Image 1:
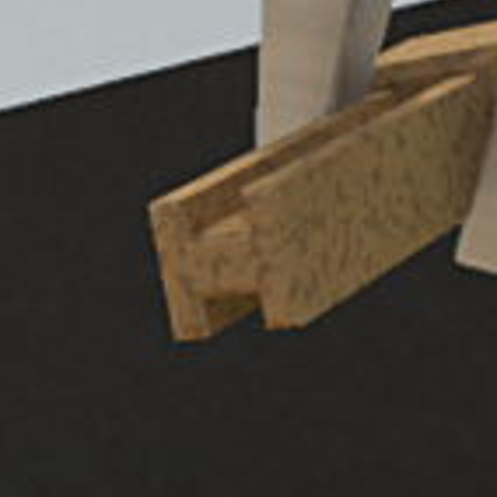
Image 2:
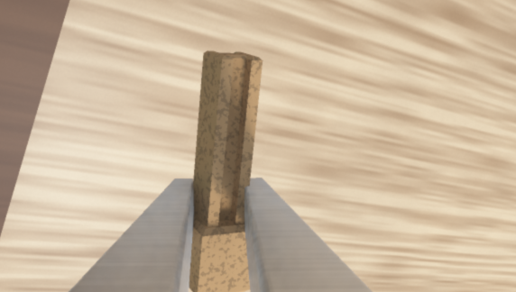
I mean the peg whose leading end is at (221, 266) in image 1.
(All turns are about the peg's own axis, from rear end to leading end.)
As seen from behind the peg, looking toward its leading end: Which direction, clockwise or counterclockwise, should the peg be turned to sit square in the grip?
counterclockwise
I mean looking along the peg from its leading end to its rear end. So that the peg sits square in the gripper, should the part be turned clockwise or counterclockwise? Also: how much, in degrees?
clockwise, 25°
